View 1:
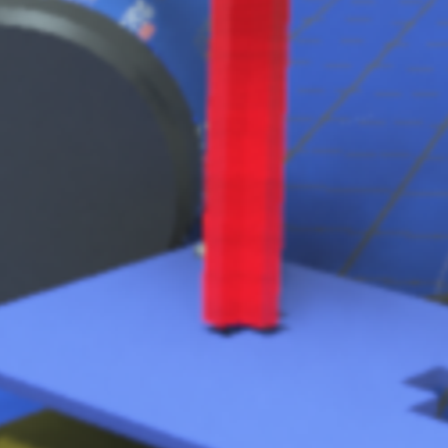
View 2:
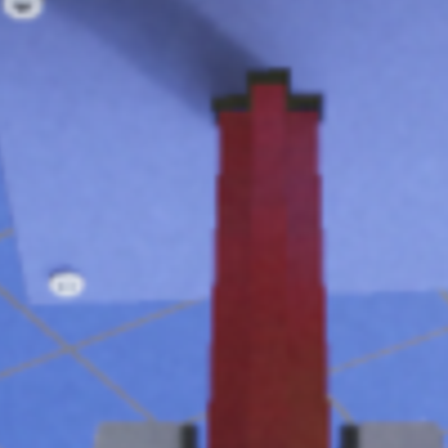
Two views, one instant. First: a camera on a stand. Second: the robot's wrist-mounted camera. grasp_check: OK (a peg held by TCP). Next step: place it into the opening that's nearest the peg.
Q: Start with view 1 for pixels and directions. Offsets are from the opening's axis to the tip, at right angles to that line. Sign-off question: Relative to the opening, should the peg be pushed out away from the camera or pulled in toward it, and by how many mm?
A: Out away from the camera, 1.0 mm

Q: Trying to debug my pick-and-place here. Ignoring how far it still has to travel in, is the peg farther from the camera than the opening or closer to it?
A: Closer

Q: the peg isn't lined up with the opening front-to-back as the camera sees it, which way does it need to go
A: back, away from the camera

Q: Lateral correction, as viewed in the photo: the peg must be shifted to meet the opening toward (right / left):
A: Right

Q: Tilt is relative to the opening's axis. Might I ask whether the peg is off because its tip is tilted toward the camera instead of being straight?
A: Yes

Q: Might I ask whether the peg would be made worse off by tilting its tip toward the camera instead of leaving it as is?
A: Yes

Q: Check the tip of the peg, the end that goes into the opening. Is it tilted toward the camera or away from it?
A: Toward the camera

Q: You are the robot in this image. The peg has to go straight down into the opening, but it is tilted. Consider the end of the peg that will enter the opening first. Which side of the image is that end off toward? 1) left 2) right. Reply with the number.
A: 1

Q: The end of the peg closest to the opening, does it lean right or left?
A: It leans left.
